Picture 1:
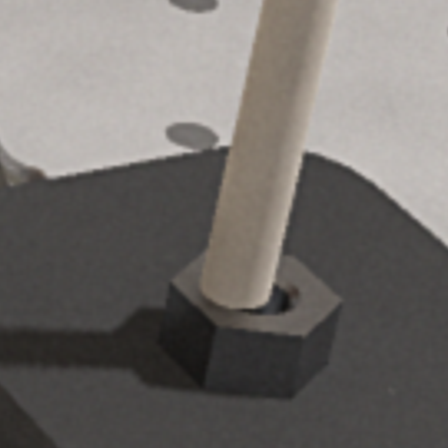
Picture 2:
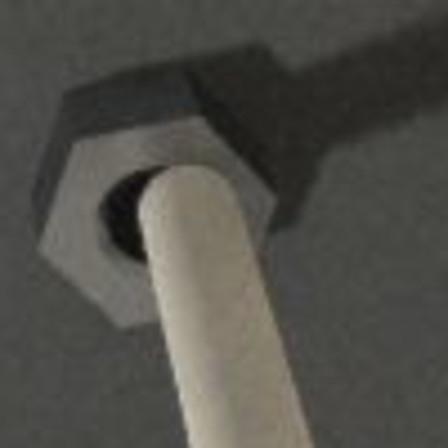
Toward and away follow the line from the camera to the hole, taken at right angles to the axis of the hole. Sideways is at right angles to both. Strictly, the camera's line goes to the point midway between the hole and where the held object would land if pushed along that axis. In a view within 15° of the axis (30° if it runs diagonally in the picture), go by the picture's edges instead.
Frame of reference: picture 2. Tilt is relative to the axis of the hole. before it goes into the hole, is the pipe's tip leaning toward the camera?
no
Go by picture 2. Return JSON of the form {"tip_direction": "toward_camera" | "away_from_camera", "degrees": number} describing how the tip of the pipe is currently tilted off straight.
{"tip_direction": "away_from_camera", "degrees": 2}
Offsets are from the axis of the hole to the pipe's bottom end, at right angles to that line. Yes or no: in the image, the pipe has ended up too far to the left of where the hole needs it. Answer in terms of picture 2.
No
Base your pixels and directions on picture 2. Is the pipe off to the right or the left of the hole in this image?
The right
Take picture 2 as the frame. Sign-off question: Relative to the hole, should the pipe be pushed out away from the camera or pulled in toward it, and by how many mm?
Out away from the camera, 0.6 mm
